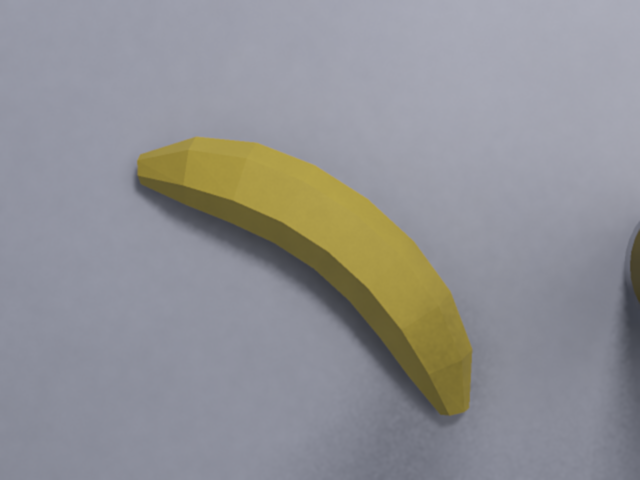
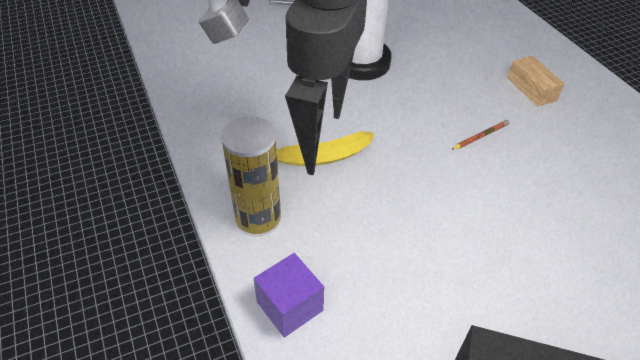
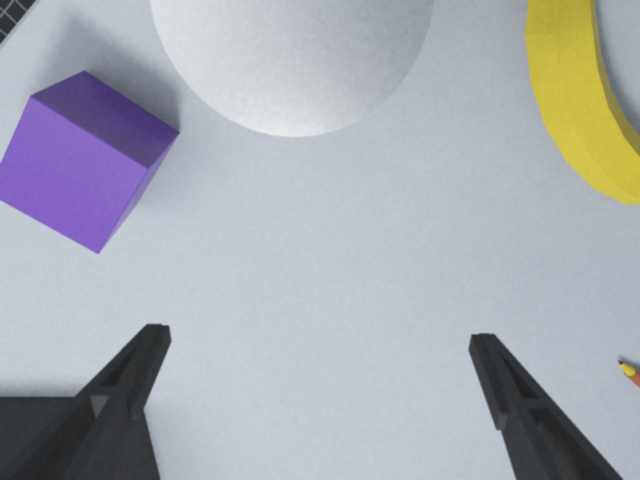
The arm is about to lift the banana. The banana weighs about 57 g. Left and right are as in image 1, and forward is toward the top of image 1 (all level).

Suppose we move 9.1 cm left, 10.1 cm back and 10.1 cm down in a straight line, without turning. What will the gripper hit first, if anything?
Nothing
